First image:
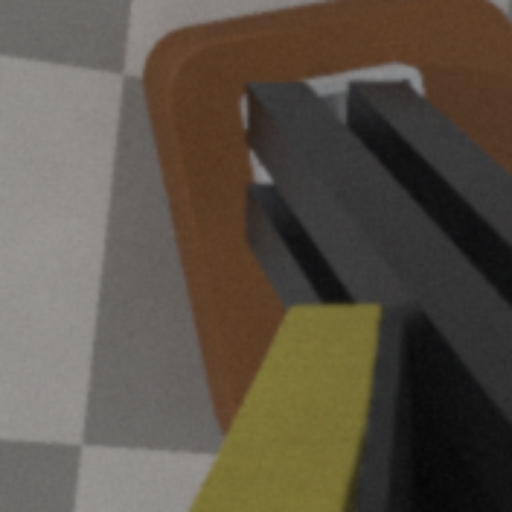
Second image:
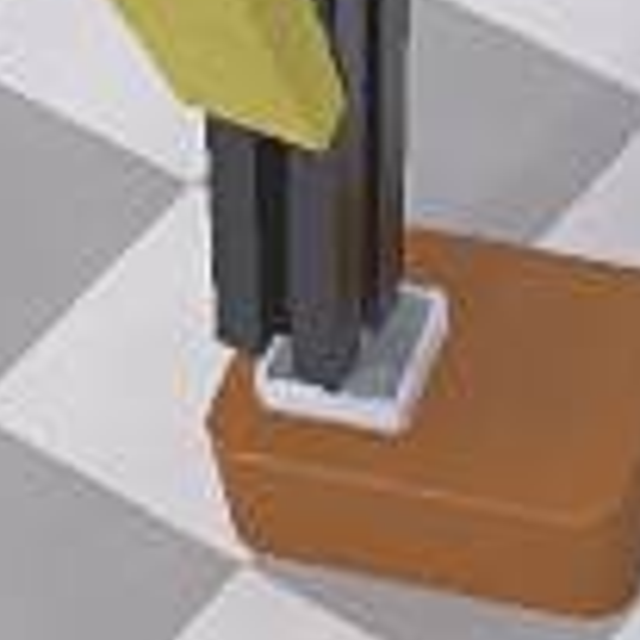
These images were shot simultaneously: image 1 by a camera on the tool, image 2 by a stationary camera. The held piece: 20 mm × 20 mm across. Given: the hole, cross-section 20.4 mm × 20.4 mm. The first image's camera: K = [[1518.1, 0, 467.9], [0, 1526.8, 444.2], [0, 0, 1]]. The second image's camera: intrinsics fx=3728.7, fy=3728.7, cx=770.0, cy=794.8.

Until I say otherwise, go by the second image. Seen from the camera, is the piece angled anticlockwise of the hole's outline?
No
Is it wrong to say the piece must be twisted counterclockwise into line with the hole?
No
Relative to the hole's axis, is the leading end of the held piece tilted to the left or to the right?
Left
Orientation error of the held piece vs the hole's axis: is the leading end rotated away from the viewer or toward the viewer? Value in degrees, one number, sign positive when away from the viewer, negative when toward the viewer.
5
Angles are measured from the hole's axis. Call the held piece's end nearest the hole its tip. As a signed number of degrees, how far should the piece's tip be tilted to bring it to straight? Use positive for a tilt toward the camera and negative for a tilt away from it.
+5°
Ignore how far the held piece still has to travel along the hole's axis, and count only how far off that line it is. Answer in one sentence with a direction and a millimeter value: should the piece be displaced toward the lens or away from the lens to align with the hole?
It should be displaced 2 mm away from the lens.
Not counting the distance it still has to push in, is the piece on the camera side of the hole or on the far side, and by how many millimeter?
On the camera side, 2 mm.
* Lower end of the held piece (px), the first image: (324, 160)
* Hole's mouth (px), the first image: (349, 170)
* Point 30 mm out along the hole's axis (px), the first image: (412, 211)
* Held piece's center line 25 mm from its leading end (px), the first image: (378, 228)
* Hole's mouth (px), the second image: (350, 336)
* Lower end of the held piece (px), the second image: (309, 319)
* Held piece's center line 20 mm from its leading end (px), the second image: (308, 235)
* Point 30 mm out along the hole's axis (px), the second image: (321, 202)
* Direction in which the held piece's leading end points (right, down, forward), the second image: [-0.10, 0.49, 0.87]
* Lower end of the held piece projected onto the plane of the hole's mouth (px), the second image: (317, 356)
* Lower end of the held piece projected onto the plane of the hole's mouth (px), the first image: (309, 151)
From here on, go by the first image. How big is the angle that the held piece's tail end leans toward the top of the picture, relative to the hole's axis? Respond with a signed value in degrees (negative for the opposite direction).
-9
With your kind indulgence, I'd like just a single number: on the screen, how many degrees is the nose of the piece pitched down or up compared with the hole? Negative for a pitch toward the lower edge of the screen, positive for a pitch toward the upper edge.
+9°
